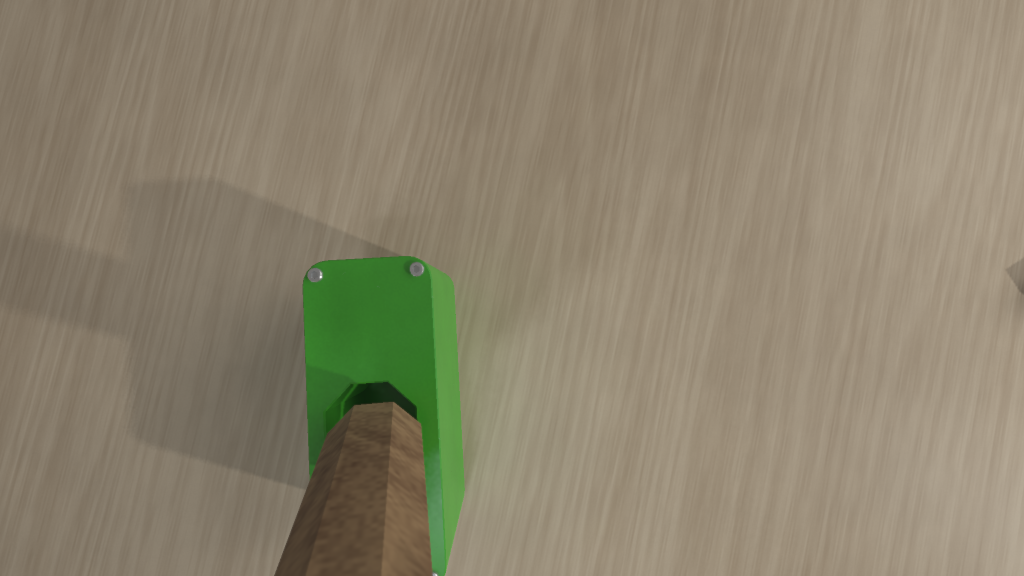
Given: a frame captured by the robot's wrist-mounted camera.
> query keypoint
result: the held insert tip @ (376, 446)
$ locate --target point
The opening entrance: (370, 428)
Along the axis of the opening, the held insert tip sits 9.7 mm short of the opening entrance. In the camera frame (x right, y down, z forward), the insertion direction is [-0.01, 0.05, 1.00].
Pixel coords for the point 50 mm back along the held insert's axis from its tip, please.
(363, 543)
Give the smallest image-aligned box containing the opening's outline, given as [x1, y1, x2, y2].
[325, 382, 416, 475]
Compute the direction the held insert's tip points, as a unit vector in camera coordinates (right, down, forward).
[-0.23, -0.14, 0.96]
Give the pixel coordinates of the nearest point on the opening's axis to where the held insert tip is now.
(362, 436)
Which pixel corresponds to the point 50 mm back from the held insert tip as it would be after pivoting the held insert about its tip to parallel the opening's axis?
(315, 509)
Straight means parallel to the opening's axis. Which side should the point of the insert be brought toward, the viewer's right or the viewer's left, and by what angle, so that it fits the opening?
The viewer's right, 13°
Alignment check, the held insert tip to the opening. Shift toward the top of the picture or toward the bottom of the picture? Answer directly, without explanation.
Up
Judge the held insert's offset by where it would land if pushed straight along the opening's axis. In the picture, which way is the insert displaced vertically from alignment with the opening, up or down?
Down
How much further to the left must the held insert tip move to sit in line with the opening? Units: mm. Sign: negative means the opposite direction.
+4.9
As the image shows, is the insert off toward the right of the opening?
Yes
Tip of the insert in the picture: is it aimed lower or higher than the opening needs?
higher
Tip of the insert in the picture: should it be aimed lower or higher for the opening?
lower
